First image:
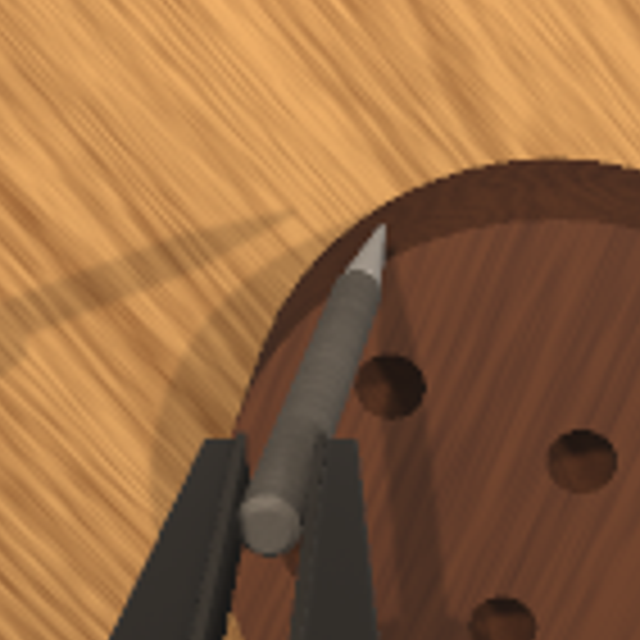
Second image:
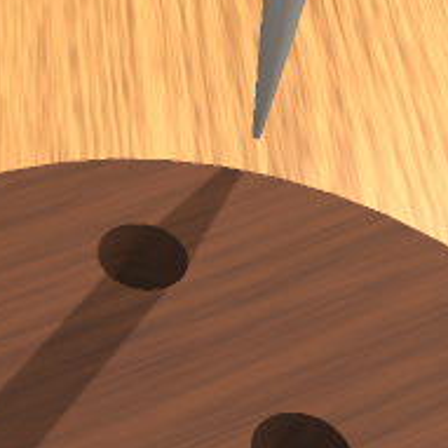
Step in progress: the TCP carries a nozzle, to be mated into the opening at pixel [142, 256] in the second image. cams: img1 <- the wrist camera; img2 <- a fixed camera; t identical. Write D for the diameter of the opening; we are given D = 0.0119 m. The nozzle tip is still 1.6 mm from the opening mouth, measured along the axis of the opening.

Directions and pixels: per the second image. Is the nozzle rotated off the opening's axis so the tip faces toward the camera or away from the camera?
Toward

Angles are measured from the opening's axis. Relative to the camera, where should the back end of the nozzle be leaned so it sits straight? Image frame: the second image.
Toward the camera

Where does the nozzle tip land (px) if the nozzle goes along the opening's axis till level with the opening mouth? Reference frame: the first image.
[382, 225]

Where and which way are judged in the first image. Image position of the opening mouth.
[390, 386]

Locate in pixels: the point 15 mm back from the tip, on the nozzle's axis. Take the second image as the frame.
[273, 50]

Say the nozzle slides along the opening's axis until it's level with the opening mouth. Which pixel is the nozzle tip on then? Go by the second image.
[254, 144]

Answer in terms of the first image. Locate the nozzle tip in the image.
[382, 228]

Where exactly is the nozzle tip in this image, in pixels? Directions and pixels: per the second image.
[256, 136]

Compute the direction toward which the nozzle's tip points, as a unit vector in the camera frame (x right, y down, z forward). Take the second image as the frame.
[-0.04, 0.80, 0.60]

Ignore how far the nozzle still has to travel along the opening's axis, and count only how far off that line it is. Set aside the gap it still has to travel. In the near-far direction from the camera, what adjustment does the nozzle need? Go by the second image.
Move it nearer the camera.

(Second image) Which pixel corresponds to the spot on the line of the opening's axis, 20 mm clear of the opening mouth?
[164, 143]

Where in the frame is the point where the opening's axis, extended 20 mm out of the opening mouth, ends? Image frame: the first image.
[380, 443]

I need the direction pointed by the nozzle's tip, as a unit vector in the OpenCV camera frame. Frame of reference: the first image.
[0.10, -0.26, 0.96]

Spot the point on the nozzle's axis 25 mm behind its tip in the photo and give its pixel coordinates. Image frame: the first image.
[361, 282]

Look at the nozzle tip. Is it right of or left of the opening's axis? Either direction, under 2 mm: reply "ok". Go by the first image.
Left

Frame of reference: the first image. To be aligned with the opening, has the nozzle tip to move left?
No
